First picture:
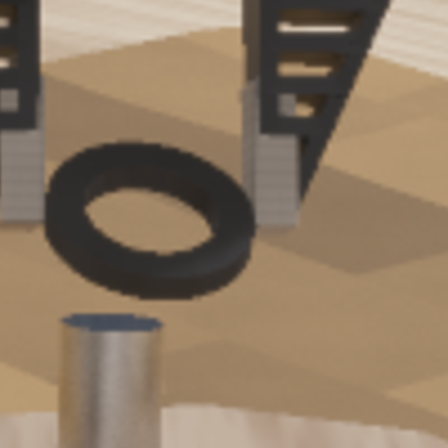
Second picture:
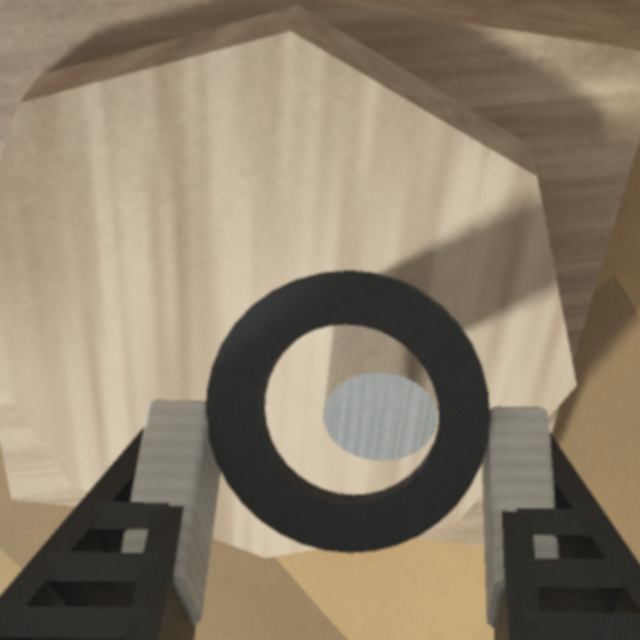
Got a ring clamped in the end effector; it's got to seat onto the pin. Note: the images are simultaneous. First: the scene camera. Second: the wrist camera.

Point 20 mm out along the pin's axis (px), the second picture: (373, 542)

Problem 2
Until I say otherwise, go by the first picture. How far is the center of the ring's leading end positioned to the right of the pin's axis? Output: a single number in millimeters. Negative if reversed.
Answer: 4.0

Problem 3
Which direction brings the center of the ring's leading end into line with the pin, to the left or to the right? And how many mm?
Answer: 4.0 mm left
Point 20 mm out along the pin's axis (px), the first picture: (117, 169)
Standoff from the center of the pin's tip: 13.9 mm

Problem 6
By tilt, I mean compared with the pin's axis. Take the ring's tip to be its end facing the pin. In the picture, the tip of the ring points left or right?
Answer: left
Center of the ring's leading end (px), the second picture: (352, 409)
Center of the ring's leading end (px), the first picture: (146, 233)
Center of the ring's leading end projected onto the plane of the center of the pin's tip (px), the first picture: (143, 341)
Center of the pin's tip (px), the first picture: (112, 322)
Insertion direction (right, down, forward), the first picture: [-0.03, 1.00, 0.03]
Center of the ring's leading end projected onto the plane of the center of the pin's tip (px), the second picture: (359, 329)

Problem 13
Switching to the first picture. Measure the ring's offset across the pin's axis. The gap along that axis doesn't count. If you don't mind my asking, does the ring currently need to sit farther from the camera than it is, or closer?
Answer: farther

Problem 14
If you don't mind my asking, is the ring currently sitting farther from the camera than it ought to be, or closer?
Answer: closer
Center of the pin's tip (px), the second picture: (380, 418)

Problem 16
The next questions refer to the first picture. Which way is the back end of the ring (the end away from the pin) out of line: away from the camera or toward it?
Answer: Toward it

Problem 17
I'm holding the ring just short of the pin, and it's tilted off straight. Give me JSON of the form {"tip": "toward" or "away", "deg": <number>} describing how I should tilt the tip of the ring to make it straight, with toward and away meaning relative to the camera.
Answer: {"tip": "toward", "deg": 28.9}

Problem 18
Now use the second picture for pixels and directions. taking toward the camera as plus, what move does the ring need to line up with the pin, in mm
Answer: -12.3 mm
